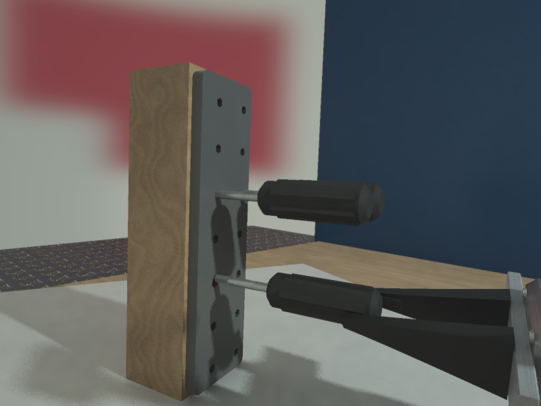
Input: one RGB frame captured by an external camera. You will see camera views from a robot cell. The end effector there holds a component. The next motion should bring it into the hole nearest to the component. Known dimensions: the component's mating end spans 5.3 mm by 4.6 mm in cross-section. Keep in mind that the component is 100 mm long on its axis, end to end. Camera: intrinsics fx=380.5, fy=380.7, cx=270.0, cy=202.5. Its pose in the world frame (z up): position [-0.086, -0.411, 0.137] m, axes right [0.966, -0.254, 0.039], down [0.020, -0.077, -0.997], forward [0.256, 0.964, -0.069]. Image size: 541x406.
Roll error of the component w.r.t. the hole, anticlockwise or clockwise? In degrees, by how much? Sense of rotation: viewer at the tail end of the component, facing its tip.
Can't tell exactly from this view: somewhere between 0 degrees and 48 degrees anticlockwise. A closer look or another angle would help.

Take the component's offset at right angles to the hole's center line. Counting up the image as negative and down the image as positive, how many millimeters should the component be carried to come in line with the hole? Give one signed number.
+3.1 mm

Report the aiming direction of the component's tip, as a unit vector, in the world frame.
[-0.74, 0.67, 0.00]

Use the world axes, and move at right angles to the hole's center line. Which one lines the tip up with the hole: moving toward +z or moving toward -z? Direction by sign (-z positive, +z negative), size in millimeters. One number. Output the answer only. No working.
3.2

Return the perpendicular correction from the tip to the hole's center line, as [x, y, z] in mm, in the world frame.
[-0.1, -0.1, -3.2]

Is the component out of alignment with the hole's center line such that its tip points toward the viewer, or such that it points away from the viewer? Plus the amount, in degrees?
Toward, 1 degree

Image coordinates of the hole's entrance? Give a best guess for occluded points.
(215, 283)

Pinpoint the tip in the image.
(216, 278)

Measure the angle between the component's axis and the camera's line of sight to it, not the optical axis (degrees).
56 degrees

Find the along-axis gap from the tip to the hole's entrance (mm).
1.1 mm

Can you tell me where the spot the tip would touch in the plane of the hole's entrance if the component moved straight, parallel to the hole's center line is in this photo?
(215, 277)

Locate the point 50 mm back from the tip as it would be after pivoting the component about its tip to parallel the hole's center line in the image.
(288, 292)

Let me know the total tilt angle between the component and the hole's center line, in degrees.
1 degree
